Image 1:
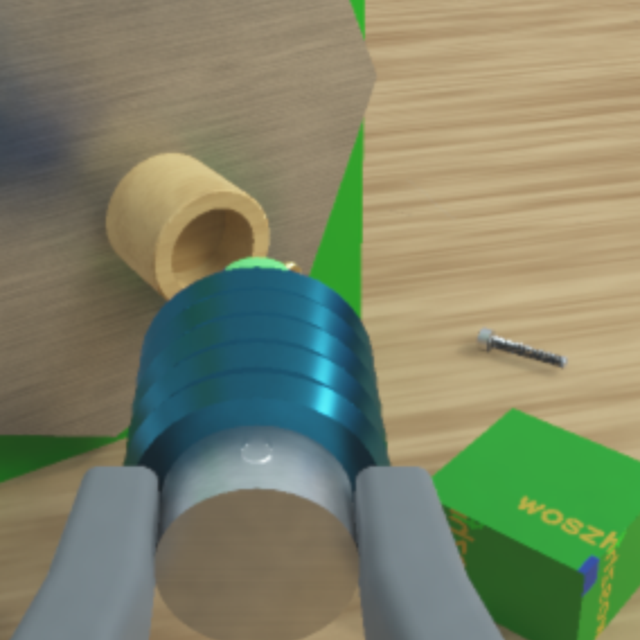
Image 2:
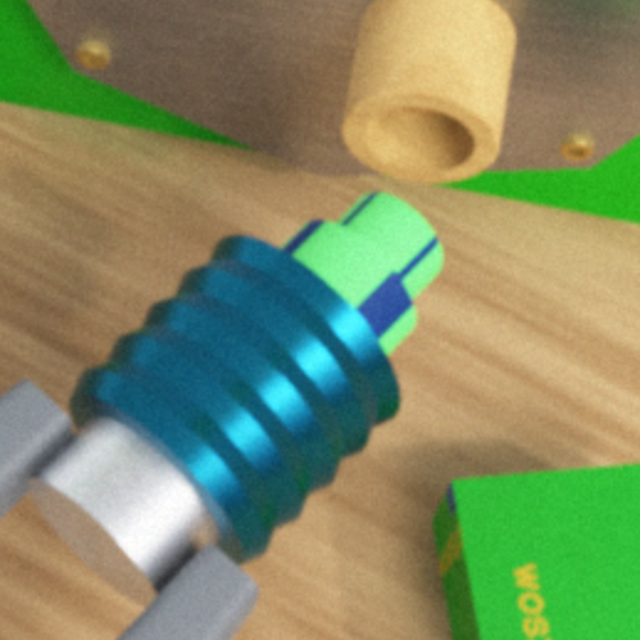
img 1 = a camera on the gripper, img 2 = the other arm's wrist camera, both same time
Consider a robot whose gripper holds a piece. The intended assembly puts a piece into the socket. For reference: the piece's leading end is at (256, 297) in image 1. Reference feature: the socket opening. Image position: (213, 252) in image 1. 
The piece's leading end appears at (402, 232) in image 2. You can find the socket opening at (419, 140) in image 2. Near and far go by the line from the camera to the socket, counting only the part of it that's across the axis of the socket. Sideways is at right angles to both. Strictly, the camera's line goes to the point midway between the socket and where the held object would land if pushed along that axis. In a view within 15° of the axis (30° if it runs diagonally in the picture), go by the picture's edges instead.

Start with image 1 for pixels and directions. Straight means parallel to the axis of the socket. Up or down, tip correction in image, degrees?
Down 23°

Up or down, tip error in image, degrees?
Up 23°

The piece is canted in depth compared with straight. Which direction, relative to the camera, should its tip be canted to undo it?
Toward the camera

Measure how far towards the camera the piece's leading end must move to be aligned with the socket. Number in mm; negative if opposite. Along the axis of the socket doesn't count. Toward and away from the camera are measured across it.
1.6

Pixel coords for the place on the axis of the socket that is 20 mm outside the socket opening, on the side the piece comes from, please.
(268, 295)

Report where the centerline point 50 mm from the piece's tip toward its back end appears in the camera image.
(256, 471)

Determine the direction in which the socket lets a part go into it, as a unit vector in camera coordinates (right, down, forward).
[-0.51, -0.37, 0.78]

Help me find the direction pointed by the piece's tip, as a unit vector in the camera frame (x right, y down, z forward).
[0.00, -0.45, 0.89]

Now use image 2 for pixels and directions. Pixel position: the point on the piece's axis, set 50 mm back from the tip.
(187, 449)

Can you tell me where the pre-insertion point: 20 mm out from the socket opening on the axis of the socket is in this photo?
(400, 248)

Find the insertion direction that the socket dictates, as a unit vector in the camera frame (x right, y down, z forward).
[0.20, -0.90, 0.40]

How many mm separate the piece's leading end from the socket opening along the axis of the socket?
15.9 mm

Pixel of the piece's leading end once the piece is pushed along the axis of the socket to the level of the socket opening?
(416, 147)

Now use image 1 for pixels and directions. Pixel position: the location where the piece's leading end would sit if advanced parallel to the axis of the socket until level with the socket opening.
(213, 262)
